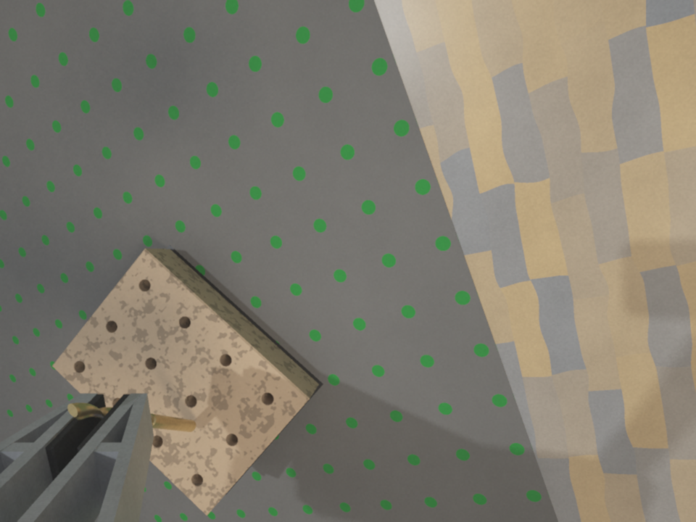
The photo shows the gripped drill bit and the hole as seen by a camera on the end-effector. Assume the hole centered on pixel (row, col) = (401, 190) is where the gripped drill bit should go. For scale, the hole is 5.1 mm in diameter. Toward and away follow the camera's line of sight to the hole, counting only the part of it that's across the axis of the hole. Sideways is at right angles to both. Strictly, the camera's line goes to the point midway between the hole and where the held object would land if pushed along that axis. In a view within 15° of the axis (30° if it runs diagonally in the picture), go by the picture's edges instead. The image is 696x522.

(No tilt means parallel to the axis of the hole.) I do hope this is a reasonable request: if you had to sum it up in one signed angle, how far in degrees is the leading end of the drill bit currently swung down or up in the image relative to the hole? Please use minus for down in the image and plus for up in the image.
-22°
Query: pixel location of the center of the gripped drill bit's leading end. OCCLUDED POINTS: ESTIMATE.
(191,426)
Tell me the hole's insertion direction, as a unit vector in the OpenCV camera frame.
[0.13, -0.02, 0.99]
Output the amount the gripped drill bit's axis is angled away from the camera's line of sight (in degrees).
29
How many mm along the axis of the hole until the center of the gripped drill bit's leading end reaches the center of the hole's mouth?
3.4 mm
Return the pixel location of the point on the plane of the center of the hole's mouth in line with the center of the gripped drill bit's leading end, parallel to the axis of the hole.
(195,422)
